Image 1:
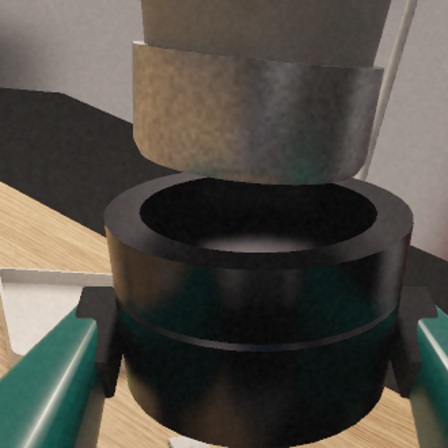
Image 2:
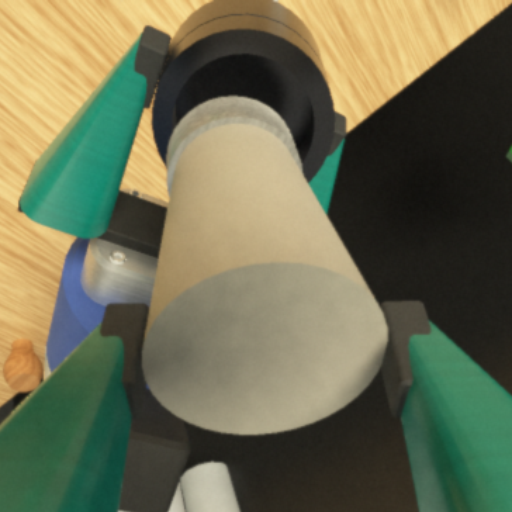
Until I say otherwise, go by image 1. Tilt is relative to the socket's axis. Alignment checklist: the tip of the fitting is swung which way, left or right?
left
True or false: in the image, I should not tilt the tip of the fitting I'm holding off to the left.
True
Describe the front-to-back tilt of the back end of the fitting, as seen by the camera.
Leaning away from the camera
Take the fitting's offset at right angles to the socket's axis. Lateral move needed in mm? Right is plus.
1.2 mm
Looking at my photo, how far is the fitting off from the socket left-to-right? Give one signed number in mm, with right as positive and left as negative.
-1.2 mm
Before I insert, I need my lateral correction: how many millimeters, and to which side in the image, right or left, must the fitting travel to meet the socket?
1.2 mm, right
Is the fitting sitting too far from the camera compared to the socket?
No
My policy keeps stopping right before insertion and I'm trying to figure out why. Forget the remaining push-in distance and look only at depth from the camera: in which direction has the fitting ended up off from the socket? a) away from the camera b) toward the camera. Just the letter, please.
b
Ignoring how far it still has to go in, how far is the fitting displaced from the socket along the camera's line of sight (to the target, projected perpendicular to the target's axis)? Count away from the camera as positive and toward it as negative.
-4.1 mm
